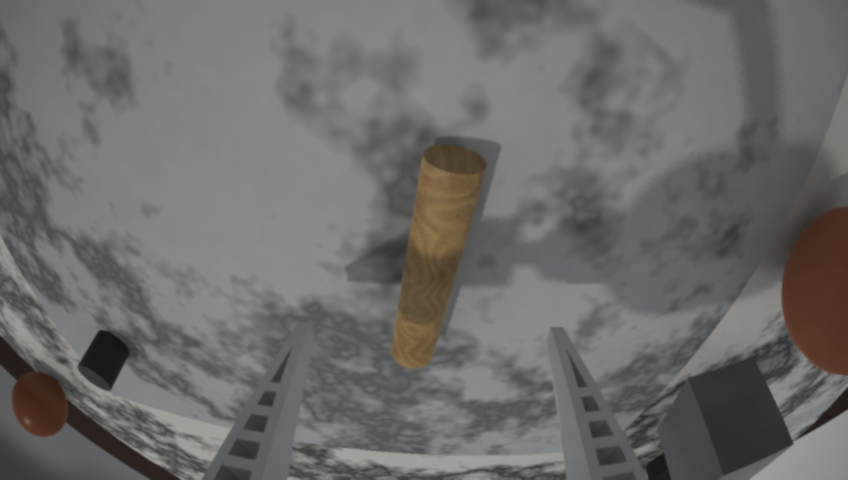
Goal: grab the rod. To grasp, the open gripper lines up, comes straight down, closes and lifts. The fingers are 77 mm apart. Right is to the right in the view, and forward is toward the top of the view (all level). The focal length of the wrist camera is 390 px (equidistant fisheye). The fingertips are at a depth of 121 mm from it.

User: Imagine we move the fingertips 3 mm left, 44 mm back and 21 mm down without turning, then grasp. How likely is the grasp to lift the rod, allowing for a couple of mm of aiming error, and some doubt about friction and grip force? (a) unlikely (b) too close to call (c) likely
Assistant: a
